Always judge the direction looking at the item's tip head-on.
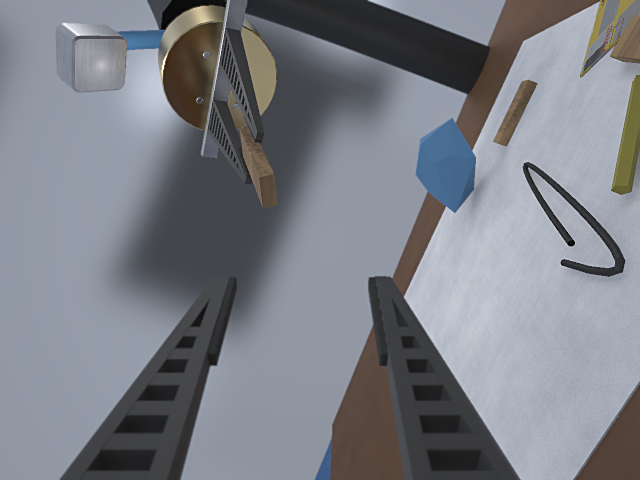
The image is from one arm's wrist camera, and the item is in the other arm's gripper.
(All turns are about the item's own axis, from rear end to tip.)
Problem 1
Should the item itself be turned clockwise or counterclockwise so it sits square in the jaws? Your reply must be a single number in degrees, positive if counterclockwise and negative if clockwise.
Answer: -19
